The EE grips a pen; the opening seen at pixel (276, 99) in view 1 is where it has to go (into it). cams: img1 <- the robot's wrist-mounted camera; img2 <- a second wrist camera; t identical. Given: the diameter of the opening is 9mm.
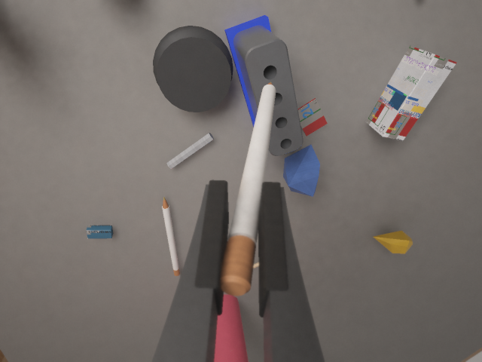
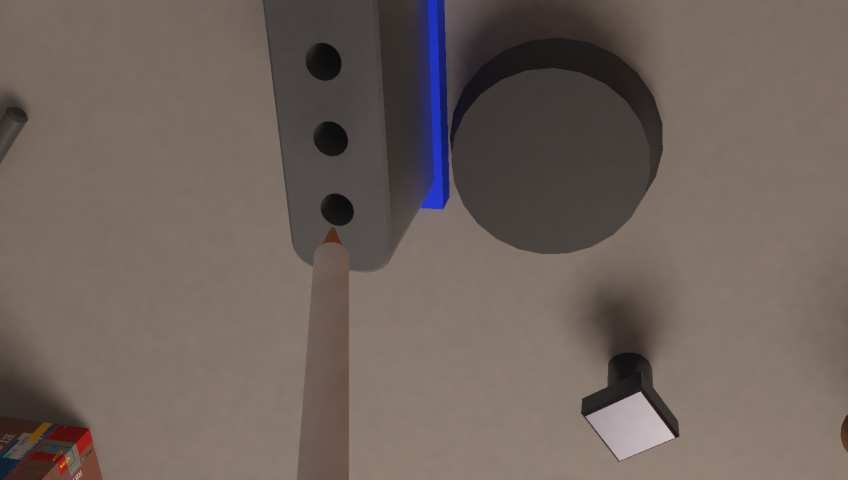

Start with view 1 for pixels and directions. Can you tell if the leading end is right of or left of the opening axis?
Left
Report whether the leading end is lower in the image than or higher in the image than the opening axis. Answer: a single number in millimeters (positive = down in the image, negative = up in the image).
-16.3
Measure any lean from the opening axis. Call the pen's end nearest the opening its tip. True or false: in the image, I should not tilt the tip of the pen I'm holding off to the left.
False
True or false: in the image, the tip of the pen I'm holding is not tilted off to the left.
True
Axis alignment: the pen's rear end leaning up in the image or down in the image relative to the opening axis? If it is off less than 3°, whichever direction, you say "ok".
ok
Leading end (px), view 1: (270, 82)
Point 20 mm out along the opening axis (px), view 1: (284, 110)
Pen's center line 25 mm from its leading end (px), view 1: (267, 98)
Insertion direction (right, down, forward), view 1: [-0.17, -0.60, 0.78]
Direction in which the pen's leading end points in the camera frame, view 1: [0.14, -0.62, 0.77]
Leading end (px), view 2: (332, 228)
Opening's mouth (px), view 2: (330, 138)
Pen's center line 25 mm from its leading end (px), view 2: (330, 283)
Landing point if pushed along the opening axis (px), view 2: (349, 206)
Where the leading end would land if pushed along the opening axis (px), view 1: (265, 75)
